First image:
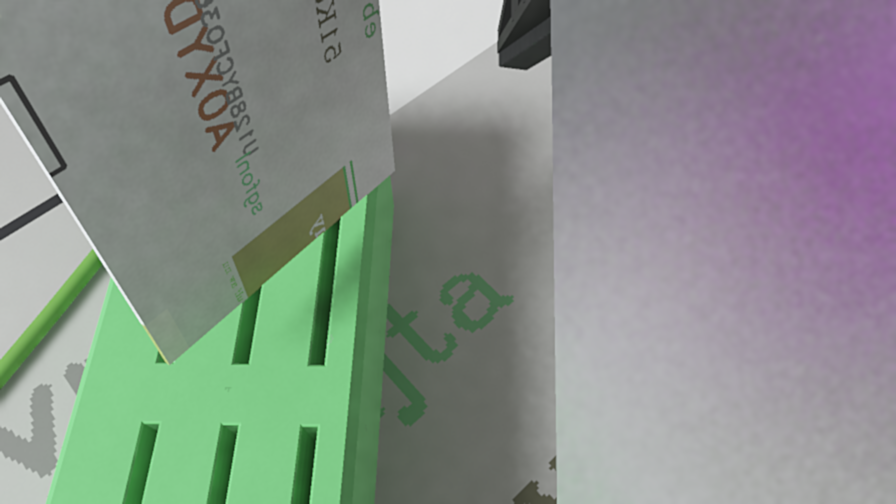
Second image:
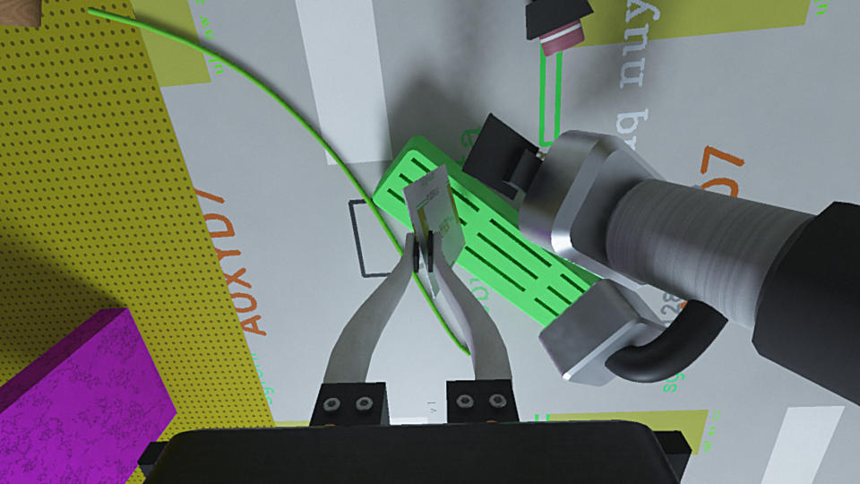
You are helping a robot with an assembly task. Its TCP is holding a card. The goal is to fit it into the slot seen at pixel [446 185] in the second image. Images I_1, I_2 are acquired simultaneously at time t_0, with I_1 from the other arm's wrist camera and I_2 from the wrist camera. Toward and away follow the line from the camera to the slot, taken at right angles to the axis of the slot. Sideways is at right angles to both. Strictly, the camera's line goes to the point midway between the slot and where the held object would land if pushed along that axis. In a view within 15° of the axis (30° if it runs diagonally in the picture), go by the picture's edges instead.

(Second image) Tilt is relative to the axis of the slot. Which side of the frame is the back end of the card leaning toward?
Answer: Left

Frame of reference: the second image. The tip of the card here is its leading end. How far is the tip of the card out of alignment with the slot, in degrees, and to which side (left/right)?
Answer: 11 degrees, right

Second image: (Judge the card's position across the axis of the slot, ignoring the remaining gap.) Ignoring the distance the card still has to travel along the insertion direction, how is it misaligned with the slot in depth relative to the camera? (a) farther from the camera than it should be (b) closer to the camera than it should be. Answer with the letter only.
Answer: a

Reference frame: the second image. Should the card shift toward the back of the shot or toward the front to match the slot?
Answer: Toward the front

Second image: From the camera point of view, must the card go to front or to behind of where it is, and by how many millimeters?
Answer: To front, 10.0 mm

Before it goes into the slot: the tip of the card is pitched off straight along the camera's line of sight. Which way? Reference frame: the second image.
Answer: Away from the lens

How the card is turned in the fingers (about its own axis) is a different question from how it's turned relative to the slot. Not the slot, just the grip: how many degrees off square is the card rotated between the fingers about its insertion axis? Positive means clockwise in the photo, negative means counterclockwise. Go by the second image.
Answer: -14°

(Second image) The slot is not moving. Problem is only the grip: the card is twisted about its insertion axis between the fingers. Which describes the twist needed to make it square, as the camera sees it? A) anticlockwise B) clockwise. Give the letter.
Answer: B

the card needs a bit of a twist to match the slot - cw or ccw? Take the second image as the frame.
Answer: ccw

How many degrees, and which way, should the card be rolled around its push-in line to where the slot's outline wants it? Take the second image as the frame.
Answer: 35° counterclockwise.

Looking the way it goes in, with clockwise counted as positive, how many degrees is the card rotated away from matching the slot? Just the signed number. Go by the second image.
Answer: +35

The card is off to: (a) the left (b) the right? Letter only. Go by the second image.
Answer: b

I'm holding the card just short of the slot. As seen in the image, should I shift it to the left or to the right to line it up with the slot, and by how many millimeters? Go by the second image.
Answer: To the left, 6.2 mm

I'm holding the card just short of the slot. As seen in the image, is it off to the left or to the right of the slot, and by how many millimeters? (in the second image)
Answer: To the right, 6.2 mm
